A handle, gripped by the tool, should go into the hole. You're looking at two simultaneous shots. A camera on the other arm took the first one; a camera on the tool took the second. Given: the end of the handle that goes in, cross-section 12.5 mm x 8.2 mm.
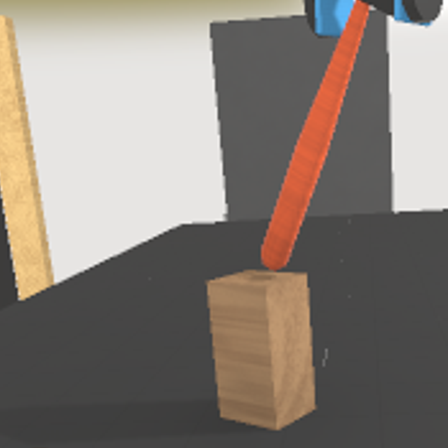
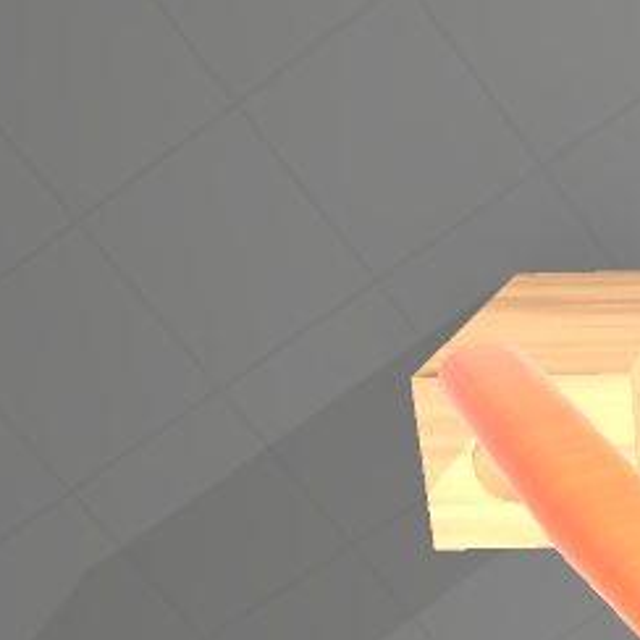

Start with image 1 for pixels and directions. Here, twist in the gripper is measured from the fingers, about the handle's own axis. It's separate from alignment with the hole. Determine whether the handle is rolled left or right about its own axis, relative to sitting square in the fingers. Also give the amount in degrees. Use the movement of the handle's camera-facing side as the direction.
left, 1°
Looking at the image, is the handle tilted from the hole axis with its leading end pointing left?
yes
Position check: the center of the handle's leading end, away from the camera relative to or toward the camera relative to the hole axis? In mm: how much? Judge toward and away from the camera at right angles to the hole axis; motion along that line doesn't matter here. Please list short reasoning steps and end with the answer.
Image 1: leading end at [270, 265], hole at [256, 277]
Image 2: leading end at [477, 365], hole at [529, 463]
Let g be the gap along the axis, d the offset away from image 1's camera, and s the offset to the right in image 1
s ≈ 6.0 mm
In image 1 it looks 4.6 mm out along the axis: 0.98 g + 0.18 d = 4.6
In image 2 it looks -13.0 mm across the axis (right is positive): -0.97 d + 0.24 s = -13.0
Solving: g = 2.0 mm, d = 14.9 mm
Answer: away, 14.9 mm
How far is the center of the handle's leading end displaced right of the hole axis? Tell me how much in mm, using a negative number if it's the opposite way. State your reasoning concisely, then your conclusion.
Leading end at [270, 265], hole at [256, 277]
Gap along the axis ≈ 2.0 mm
Pushed straight in, it lands at [271, 270]
Its miss has a component of 14.8 px right
Scale that way ≈ 2.47 px/mm
Offset = 14.8 / 2.47 = 6.0 mm
Answer: 6.0
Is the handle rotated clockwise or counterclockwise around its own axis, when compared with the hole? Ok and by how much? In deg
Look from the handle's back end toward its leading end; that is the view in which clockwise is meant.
clockwise, 1°
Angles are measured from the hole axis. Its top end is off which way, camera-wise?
Toward the camera.
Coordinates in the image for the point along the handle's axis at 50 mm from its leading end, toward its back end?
[309, 156]
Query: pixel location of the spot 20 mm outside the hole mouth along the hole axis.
[252, 227]
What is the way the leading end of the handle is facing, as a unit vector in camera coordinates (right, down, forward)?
[-0.32, 0.78, 0.54]
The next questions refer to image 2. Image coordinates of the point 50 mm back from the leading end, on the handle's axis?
[594, 504]
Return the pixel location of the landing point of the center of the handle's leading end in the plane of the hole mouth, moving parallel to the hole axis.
[481, 361]
